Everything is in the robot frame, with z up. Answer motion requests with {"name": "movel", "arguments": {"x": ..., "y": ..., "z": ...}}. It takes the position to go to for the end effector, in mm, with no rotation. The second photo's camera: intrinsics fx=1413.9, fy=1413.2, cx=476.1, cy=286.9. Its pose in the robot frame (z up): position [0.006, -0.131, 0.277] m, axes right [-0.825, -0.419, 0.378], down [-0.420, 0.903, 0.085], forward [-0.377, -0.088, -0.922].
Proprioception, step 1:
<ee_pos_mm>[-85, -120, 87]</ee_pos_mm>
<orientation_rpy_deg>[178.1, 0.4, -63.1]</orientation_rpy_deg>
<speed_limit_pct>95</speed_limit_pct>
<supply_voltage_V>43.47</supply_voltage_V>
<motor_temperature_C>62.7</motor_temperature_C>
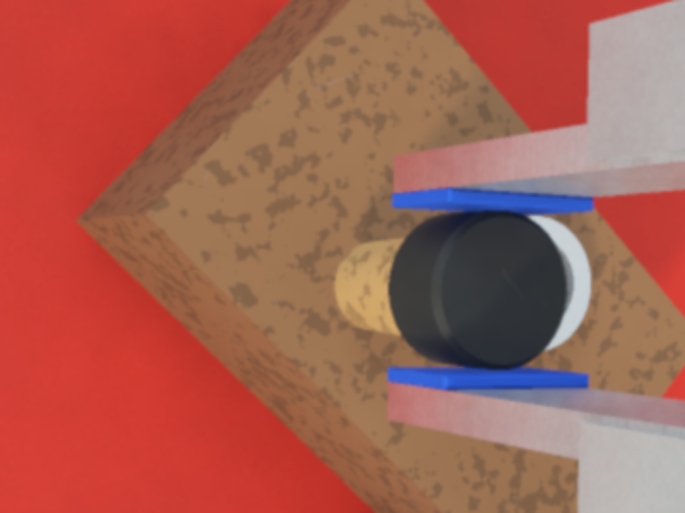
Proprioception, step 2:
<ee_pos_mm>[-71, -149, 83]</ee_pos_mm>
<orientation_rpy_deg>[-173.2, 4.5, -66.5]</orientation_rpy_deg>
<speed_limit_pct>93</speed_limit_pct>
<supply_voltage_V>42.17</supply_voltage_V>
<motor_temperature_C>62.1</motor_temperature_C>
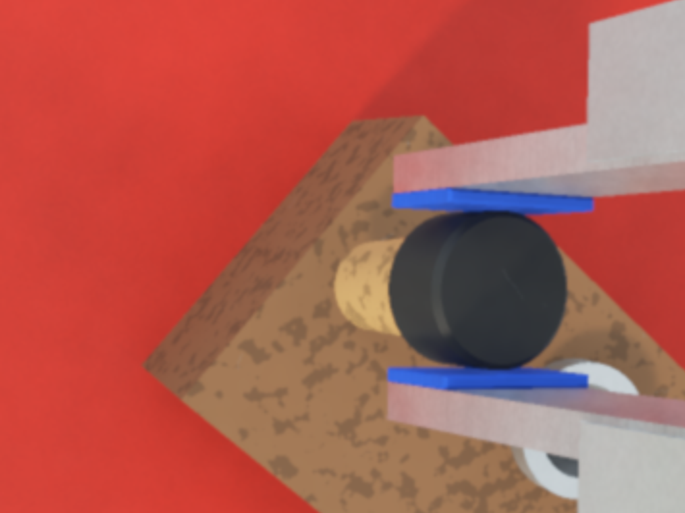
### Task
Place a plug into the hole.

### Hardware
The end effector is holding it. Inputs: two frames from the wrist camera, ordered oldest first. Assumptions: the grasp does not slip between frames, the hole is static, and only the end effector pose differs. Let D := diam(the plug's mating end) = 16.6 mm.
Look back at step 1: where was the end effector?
[-85, -120, 87]
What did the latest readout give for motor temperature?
62.1 C
